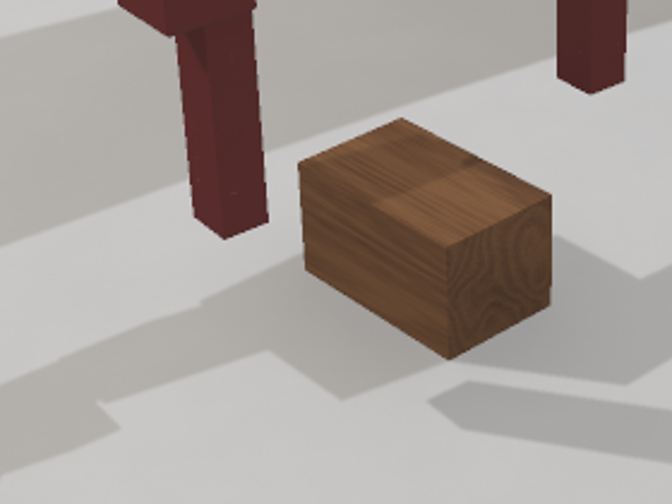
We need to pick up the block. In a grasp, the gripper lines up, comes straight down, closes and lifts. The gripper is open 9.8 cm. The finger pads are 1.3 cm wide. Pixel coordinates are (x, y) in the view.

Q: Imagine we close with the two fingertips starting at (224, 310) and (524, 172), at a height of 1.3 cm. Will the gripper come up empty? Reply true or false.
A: false
